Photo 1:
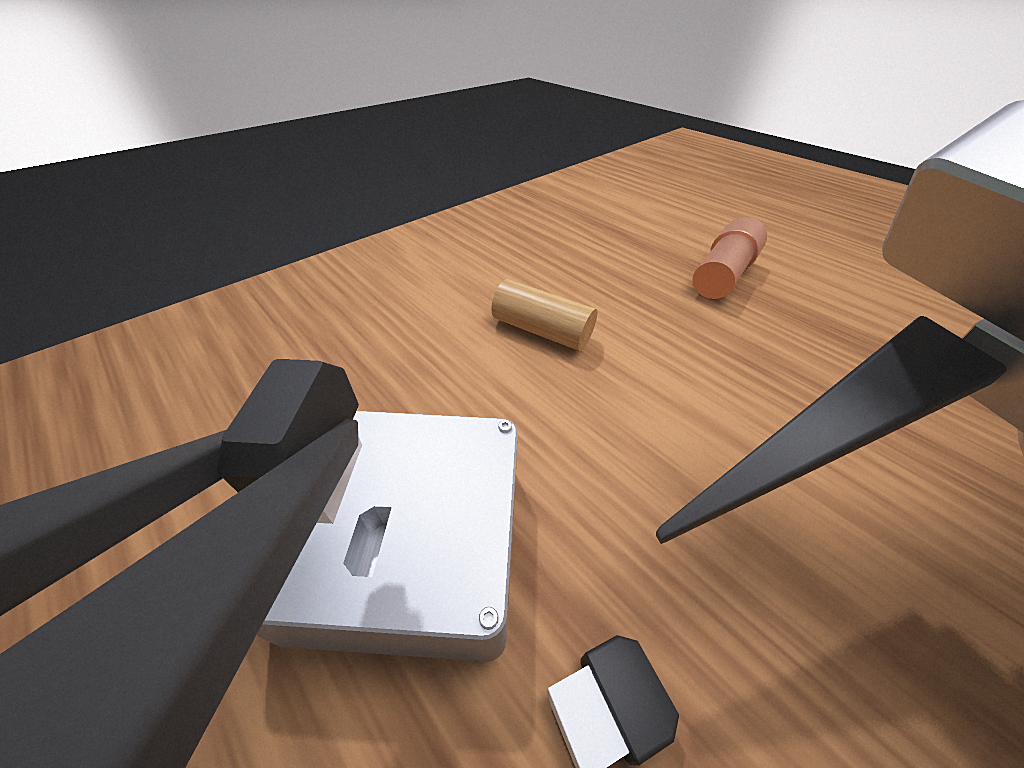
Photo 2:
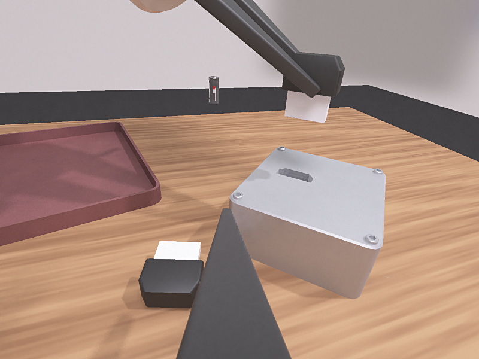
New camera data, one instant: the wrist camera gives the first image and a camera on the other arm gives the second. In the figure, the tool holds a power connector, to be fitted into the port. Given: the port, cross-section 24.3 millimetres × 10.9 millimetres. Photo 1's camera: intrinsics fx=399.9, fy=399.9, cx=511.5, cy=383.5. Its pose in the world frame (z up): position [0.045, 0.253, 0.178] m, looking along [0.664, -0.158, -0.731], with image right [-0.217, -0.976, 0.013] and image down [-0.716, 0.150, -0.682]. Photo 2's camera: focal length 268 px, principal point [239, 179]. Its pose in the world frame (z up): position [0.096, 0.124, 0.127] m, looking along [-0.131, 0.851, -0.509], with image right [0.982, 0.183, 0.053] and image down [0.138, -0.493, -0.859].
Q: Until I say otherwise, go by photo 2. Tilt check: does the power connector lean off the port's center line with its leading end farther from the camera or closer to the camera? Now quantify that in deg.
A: 0°
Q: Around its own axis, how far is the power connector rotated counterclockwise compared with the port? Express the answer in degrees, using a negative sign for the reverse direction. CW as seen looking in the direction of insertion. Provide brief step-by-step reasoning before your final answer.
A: Across its leading end, its midline runs from [287, 114] to [325, 121]
Matched to the port, that would run from [287, 114] to [325, 121]
So it's rolled about 0°
Final answer: 0
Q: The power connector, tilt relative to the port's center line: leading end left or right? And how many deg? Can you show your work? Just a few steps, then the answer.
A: Leading end at [305, 117]
30 mm back along its center line: [315, 64]
If it were straight, that would be at [315, 64]
The difference has a component of 0.4 px left
At about 1.85 px/mm, that's 0.4 / 1.85 = 0.2 mm
Its top leans asin(0.2 / 30) = 0° that way
Final answer: 0°
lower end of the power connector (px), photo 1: [330, 480]
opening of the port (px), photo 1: [367, 539]
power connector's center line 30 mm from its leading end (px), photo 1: [286, 412]
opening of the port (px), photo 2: [295, 174]
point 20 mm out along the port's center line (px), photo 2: [300, 147]
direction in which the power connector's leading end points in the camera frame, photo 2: [-0.05, 0.86, 0.51]
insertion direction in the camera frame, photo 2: [-0.05, 0.86, 0.51]
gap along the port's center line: 40.1 mm
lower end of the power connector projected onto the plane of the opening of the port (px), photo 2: [295, 174]
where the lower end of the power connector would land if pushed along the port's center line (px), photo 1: [367, 539]
